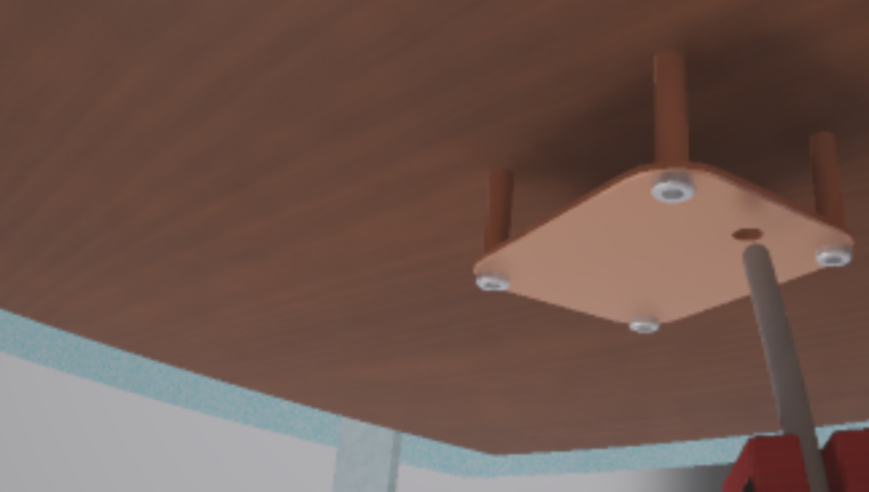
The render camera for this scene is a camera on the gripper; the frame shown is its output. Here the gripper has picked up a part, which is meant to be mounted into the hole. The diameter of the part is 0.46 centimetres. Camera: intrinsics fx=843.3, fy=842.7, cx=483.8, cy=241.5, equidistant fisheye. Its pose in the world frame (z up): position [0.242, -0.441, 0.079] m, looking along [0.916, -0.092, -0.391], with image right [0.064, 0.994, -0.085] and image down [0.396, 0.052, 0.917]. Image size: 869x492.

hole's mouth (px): (748, 234)
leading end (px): (753, 246)
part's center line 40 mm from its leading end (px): (808, 474)
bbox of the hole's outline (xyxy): [732, 228, 763, 241]
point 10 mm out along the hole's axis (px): (750, 291)
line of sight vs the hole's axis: 66 deg
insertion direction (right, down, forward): [0.08, -0.92, 0.39]
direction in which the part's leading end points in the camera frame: [-0.01, -0.76, 0.65]
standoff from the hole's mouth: 3.3 mm
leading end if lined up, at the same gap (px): (748, 252)

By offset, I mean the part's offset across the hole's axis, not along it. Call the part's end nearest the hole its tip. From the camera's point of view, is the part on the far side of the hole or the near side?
The near side

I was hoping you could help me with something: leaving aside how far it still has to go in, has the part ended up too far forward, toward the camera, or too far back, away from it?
forward

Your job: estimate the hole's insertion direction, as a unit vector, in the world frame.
[0.00, 0.00, -1.00]

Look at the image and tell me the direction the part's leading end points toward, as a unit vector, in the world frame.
[0.30, -0.11, -0.95]

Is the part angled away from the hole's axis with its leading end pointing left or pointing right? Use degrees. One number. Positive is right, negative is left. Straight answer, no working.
-10

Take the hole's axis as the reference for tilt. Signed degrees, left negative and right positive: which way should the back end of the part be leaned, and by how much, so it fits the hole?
-10°

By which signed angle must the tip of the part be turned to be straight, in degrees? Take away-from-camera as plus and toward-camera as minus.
-15°

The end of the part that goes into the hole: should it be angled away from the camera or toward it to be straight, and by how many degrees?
Toward the camera, 15°
